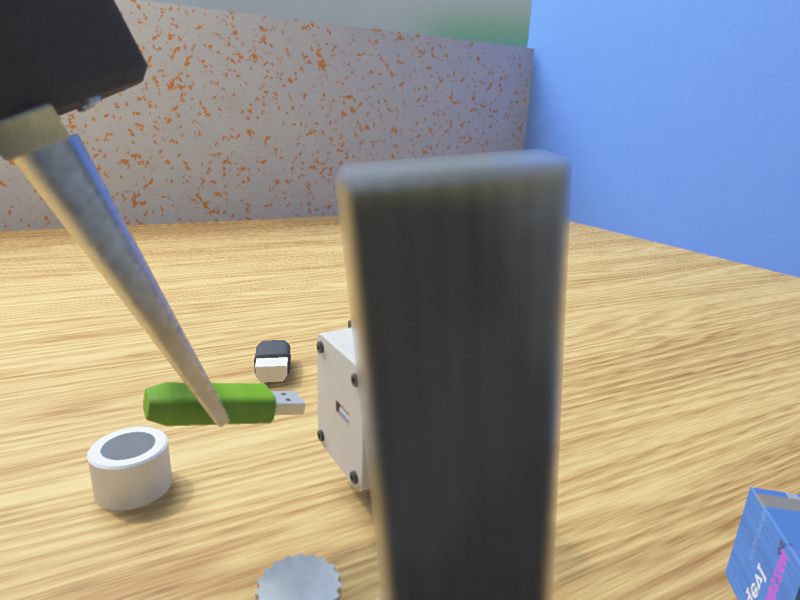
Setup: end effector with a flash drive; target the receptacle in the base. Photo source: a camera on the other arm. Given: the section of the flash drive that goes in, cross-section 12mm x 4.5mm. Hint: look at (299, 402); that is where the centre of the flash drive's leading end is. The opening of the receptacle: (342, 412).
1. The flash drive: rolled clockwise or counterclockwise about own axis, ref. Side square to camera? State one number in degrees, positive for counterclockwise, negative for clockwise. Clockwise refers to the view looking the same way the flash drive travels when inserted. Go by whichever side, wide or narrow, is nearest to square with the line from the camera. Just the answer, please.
-24
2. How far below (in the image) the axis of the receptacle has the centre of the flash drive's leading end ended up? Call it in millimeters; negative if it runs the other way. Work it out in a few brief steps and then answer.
Tip at (299, 402), receptacle at (342, 412)
Gap along the axis ≈ 16.1 mm
Pushed straight in, it lands at (339, 393)
Its miss has a component of 19.4 px up in the image
Scale that way ≈ 2.62 px/mm
Offset = 19.4 / 2.62 = 7.4 mm
Final answer: -7.4
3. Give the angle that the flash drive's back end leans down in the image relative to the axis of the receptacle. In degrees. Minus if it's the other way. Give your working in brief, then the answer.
Tip at (299, 402)
50 mm back along its center line: (153, 403)
If it were straight, that would be at (153, 436)
The difference has a component of 31.3 px up in the image
At about 3.11 px/mm, that's 31.3 / 3.11 = 10.1 mm
Its back end leans asin(10.1 / 50) = 12° that way, so its tip points down in the image
Final answer: -12
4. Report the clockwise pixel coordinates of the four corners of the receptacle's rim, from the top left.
(336, 399), (349, 414), (349, 425), (336, 410)
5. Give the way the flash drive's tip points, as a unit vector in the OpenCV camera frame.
[0.84, 0.09, 0.53]
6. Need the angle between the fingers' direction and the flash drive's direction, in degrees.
54
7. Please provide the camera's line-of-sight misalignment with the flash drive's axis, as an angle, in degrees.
68
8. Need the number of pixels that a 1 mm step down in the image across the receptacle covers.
2.6
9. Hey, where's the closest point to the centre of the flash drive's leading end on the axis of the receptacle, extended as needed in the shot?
(303, 422)
